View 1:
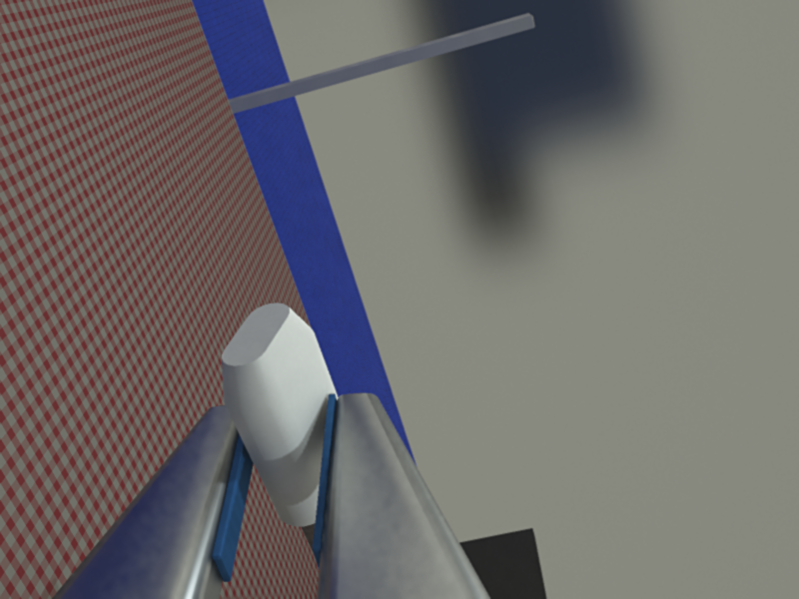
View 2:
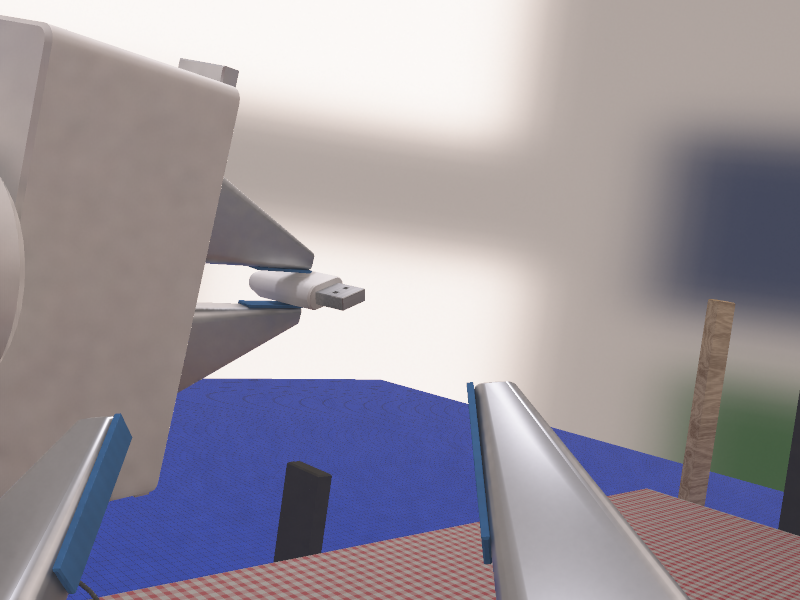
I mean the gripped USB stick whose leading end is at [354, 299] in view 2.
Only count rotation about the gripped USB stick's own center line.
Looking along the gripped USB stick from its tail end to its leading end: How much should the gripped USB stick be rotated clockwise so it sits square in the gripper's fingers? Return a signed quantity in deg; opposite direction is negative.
-17.8
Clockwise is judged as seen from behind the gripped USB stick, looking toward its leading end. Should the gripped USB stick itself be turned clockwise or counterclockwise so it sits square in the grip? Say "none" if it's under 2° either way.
Counterclockwise
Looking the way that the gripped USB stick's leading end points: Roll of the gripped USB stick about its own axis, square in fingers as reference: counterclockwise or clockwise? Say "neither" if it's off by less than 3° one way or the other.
Clockwise
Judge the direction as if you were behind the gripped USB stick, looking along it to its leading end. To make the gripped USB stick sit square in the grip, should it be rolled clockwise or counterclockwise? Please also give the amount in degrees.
Counterclockwise, 17.8°
